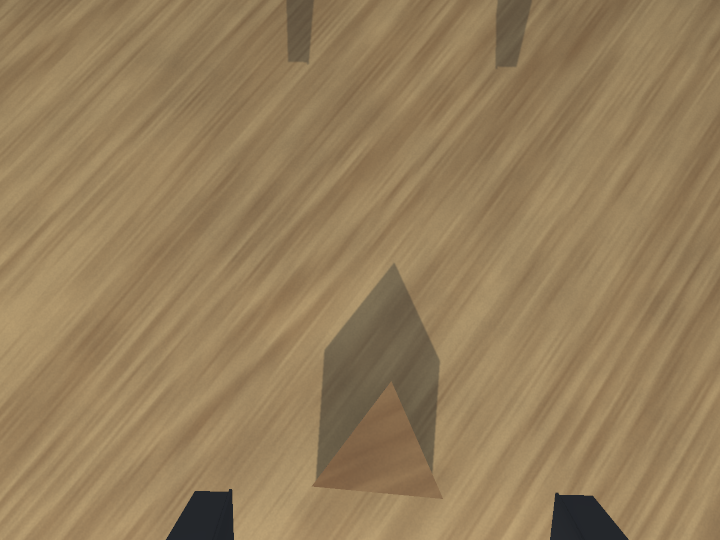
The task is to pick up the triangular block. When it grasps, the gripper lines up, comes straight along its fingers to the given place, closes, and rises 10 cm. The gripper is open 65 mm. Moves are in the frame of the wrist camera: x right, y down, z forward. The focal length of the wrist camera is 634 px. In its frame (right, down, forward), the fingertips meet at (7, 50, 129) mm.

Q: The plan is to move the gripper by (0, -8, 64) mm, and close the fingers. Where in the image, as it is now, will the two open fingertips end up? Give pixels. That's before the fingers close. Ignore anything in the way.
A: (275, 408) and (488, 411)

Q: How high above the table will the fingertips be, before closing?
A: 36 mm

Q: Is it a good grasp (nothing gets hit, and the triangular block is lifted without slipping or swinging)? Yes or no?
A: No
